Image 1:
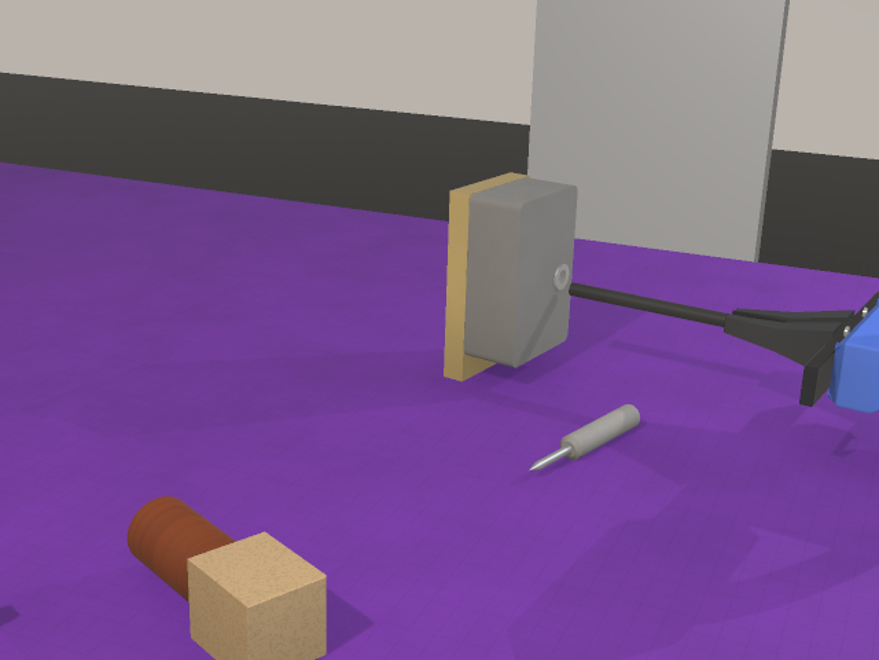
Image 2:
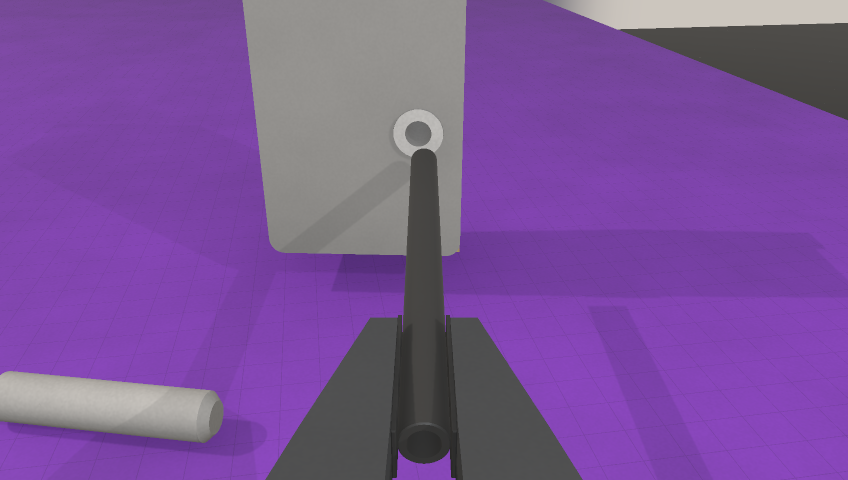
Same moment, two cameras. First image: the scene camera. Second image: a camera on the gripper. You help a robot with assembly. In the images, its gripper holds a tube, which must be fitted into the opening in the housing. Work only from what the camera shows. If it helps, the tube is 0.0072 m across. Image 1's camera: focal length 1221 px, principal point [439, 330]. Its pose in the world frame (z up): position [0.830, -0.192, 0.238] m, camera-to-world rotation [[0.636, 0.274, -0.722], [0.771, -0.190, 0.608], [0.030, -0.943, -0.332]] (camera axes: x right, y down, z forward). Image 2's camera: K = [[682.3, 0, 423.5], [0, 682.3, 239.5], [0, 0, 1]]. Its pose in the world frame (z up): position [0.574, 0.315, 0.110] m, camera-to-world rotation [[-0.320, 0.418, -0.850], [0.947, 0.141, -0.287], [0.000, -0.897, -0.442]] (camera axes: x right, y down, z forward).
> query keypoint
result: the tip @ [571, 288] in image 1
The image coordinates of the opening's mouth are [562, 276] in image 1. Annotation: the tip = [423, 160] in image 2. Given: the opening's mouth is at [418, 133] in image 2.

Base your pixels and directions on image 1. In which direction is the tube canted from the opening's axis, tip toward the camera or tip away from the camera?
toward
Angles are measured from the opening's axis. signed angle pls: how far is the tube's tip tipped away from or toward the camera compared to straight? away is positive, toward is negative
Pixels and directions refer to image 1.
-2°
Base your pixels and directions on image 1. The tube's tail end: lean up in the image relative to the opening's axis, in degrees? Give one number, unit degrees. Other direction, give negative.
1
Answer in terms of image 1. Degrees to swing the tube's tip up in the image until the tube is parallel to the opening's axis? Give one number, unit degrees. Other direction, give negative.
1
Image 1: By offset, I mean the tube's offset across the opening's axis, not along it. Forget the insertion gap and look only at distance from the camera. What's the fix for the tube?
Move it toward the camera.
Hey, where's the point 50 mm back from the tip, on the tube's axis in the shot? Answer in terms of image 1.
[660, 307]
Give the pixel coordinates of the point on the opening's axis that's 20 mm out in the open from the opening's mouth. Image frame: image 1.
[596, 284]
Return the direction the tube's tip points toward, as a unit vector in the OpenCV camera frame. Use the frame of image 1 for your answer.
[-0.85, -0.20, 0.49]
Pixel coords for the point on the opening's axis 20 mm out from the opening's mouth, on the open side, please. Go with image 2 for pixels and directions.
[414, 157]
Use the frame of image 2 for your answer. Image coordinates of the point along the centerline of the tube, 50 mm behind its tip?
[423, 240]
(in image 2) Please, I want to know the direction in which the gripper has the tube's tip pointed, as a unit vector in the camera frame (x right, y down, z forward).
[0.00, -0.44, 0.90]
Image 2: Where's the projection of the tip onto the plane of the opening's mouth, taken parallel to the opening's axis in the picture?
[424, 155]
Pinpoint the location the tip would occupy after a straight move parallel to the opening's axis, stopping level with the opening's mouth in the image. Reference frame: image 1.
[563, 287]
